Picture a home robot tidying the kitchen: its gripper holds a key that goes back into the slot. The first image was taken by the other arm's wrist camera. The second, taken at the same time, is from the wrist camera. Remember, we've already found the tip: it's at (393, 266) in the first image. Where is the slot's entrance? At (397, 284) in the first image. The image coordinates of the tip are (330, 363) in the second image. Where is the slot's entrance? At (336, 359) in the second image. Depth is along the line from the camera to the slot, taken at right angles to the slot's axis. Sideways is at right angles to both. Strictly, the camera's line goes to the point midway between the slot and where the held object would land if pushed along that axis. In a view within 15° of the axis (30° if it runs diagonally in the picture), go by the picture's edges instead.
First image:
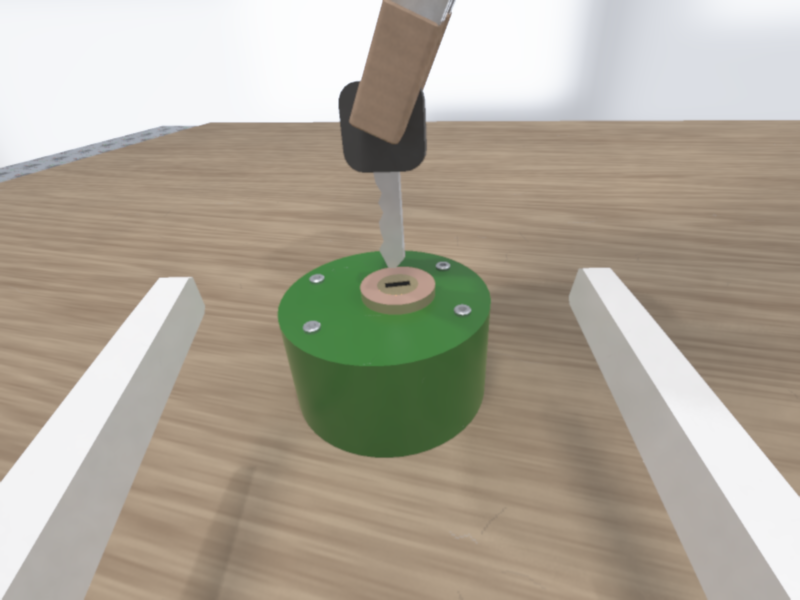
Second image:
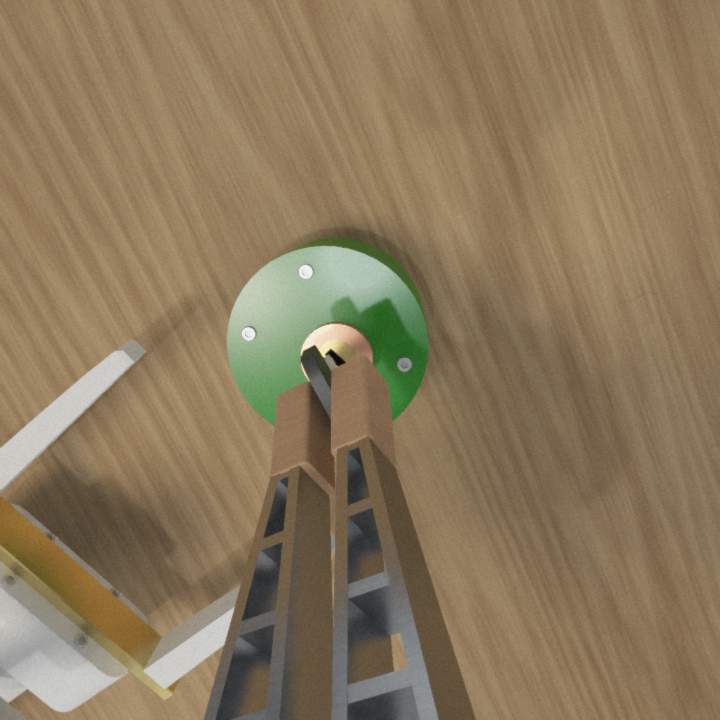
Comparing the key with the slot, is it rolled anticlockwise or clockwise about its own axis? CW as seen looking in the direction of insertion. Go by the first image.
clockwise
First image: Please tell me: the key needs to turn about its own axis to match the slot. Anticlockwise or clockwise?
anticlockwise
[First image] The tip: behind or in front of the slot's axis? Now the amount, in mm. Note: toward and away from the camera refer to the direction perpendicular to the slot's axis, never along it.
0.5 mm in front
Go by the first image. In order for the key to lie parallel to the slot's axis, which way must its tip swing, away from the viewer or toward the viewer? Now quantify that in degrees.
8° away
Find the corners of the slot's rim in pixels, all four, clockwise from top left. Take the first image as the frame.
(384, 283), (409, 280), (410, 285), (385, 288)
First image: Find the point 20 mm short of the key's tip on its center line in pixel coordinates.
(388, 203)
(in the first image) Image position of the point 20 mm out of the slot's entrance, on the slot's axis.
(393, 227)
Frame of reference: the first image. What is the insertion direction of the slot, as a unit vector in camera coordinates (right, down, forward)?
[0.05, 0.84, 0.53]
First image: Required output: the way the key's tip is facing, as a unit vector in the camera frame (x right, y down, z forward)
[0.06, 0.91, 0.42]
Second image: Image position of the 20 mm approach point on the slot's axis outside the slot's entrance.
(330, 375)
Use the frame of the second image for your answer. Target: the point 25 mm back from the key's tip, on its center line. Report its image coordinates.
(329, 378)
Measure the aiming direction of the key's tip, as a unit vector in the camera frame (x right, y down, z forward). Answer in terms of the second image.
[-0.03, -0.17, 0.99]
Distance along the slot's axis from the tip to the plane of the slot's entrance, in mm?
7.0 mm
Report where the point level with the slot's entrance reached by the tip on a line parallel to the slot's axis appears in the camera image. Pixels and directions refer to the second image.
(333, 358)
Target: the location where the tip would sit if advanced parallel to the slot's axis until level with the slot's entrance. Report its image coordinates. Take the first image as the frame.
(394, 285)
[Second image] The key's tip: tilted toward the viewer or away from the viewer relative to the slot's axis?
away
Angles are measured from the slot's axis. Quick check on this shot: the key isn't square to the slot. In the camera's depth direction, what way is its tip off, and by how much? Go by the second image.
Away from the camera, 7°
